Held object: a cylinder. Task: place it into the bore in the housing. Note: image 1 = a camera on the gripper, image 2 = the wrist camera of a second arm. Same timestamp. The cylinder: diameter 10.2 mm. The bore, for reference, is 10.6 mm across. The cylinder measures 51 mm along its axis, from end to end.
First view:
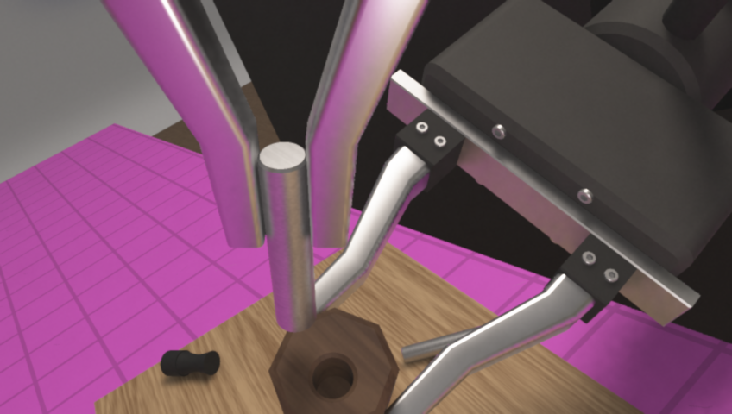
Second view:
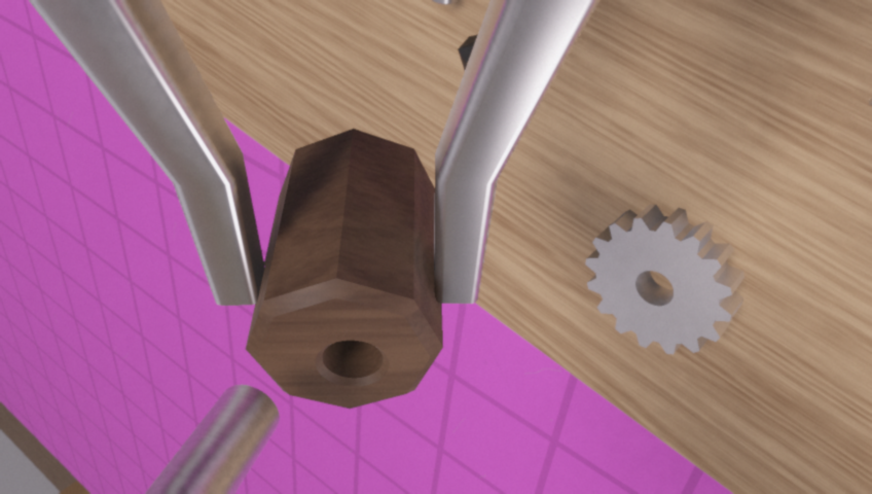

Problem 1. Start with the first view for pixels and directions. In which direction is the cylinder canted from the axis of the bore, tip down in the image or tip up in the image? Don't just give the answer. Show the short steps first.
Tip at (296, 317)
50 mm back along its center line: (282, 157)
If it were straight, that would be at (276, 231)
The difference has a component of 82.6 px up in the image
At about 4.61 px/mm, that's 82.6 / 4.61 = 17.9 mm
Its tail end leans asin(17.9 / 50) = 21° that way, so its tip points down in the image
=> down
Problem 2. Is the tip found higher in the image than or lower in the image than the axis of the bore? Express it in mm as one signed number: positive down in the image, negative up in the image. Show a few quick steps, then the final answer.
Tip at (296, 317), bore at (332, 377)
Gap along the axis ≈ 10.7 mm
Pushed straight in, it lands at (299, 329)
Its miss has a component of 46.9 px up in the image
Scale that way ≈ 3.79 px/mm
Offset = 46.9 / 3.79 = 12.4 mm
=> -12.4
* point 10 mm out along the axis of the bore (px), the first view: (332, 367)
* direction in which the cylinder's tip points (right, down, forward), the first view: [-0.02, 0.75, 0.66]
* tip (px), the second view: (251, 408)
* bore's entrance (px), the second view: (352, 364)
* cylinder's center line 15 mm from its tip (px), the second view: (204, 474)
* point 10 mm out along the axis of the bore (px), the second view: (348, 412)
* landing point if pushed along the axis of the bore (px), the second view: (261, 355)
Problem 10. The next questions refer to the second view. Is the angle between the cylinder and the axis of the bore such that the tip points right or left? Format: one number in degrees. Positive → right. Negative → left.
17
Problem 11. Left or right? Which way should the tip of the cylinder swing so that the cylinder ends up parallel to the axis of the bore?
left
